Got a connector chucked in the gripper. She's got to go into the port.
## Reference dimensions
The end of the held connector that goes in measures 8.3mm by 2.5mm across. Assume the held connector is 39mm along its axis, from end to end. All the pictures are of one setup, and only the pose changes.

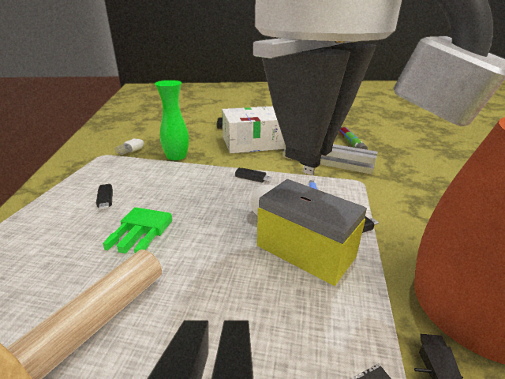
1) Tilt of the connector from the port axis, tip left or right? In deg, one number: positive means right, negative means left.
0.0
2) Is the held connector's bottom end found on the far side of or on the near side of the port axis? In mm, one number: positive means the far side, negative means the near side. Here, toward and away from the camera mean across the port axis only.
0
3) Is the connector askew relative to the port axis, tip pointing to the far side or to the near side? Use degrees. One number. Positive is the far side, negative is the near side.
0.0
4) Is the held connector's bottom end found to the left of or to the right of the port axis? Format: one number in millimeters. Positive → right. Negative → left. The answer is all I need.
0
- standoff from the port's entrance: 20 mm

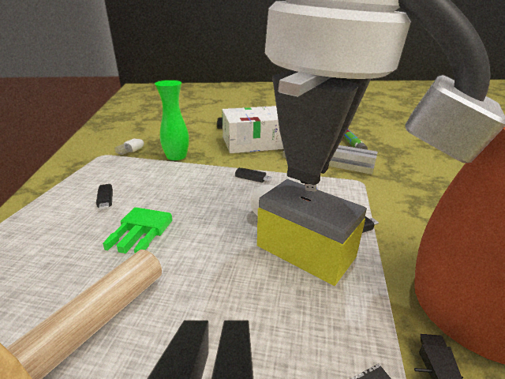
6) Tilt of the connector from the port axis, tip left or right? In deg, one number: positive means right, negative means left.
9.0
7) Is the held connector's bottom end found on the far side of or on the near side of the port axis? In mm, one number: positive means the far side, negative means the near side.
3
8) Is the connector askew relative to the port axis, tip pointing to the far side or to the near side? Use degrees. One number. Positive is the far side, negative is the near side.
-2.7
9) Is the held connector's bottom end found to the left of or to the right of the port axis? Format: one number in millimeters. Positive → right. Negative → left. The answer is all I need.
3
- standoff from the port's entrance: 6 mm

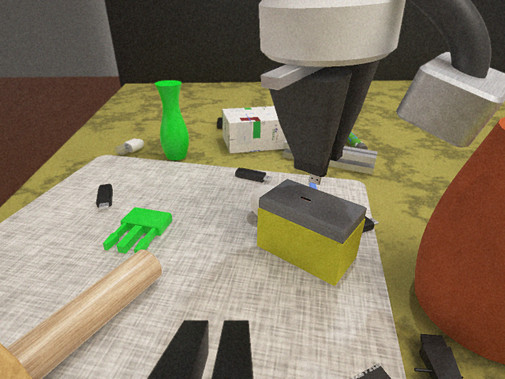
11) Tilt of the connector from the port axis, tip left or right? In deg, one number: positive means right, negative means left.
-5.2
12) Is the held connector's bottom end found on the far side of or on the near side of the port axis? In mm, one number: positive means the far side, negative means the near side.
3
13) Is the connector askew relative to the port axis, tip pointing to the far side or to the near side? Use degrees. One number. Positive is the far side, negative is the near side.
-7.6
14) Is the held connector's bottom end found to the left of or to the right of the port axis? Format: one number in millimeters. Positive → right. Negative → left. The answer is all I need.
5
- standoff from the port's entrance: 12 mm

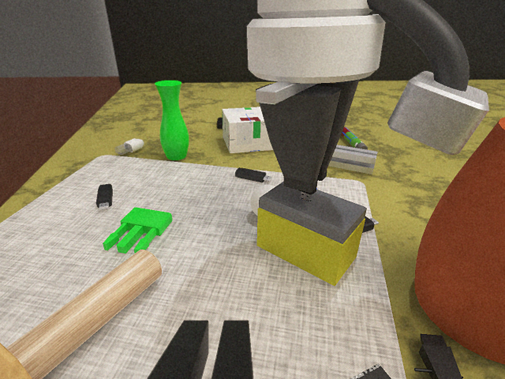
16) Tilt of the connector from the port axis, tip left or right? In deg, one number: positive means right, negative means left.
0.0
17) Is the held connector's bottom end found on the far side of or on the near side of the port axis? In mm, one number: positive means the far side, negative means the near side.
0
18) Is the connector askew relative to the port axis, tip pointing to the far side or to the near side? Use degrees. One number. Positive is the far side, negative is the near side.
0.1
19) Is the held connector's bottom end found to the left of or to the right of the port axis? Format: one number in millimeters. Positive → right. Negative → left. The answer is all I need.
0
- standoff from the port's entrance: 0 mm

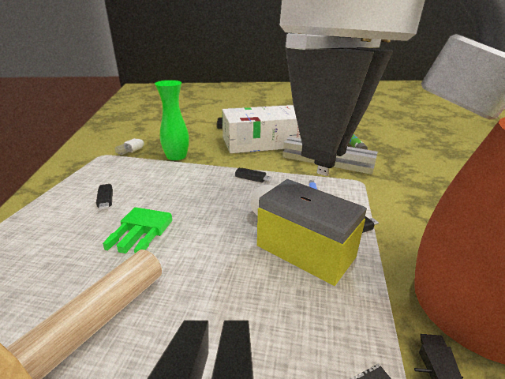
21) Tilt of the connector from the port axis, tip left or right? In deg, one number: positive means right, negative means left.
-1.8
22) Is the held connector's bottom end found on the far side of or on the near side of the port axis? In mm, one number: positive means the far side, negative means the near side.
3
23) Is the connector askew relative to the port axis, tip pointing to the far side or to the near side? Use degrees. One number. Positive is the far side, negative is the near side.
-4.2
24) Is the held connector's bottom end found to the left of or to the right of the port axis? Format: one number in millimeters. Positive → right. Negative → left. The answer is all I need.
9
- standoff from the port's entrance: 19 mm
